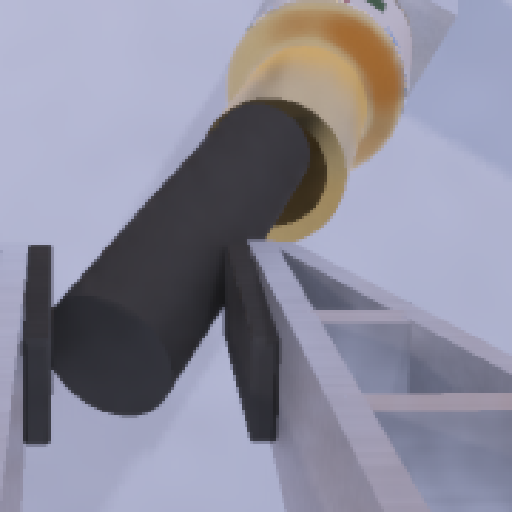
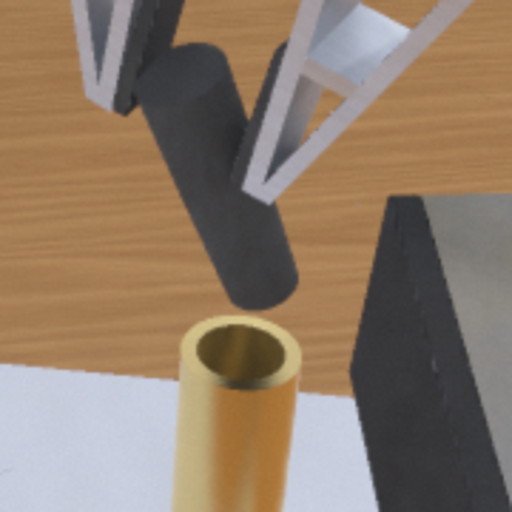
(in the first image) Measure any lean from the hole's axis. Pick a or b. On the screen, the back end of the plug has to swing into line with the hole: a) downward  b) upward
b
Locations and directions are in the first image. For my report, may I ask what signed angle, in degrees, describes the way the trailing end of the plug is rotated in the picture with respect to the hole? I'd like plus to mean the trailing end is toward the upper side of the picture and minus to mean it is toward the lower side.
-16.9°
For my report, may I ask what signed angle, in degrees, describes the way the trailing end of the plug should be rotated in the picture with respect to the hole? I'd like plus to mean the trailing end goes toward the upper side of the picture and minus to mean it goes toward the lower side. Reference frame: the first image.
+16.9°
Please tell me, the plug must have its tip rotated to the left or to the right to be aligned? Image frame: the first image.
To the left.
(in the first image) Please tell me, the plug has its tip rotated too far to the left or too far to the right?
Too far to the right.
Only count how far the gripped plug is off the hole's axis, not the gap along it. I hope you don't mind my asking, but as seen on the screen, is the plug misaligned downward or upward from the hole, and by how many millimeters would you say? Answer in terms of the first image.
Upward, 4.8 mm
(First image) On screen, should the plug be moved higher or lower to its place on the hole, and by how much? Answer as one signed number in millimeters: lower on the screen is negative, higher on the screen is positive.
-4.8 mm
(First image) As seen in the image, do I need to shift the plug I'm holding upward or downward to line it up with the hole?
downward
